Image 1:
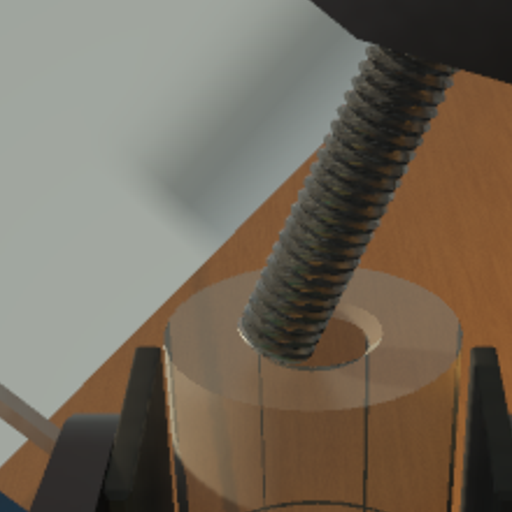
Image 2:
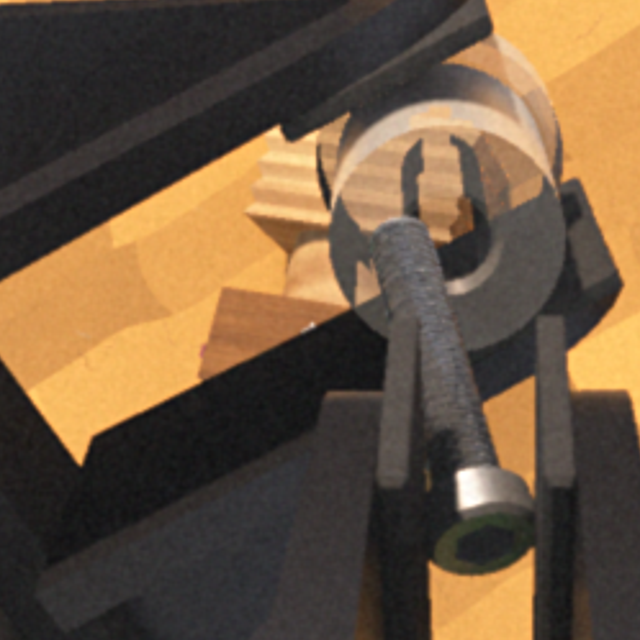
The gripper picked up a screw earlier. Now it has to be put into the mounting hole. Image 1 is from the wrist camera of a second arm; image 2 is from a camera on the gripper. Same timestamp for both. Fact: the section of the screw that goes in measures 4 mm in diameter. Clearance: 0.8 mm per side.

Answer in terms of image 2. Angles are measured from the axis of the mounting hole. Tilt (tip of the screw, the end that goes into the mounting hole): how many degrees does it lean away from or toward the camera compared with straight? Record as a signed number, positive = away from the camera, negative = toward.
-23°

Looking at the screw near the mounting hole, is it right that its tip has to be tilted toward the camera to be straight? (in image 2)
No

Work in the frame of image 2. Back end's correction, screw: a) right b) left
b

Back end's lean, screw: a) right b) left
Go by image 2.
a

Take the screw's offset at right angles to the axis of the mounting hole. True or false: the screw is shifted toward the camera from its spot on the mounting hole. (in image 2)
True

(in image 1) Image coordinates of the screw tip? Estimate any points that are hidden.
(273, 340)

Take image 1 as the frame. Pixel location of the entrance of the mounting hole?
(313, 331)

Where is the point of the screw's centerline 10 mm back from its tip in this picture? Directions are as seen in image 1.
(362, 160)

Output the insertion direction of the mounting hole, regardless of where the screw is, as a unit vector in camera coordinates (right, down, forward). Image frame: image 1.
[0.00, 0.80, 0.60]

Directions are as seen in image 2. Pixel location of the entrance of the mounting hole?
(447, 243)

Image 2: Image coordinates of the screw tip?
(399, 239)

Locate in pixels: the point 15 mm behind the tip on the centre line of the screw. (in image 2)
(449, 417)

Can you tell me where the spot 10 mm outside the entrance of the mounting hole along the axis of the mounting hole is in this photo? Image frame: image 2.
(452, 302)

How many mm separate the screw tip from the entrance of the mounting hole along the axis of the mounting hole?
0.8 mm

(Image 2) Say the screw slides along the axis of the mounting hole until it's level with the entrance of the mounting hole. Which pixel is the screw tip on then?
(399, 235)

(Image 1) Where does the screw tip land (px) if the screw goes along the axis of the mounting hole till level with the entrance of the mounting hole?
(274, 355)

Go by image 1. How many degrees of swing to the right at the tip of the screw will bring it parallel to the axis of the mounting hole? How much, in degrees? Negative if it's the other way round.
24

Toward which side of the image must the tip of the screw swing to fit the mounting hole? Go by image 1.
Right
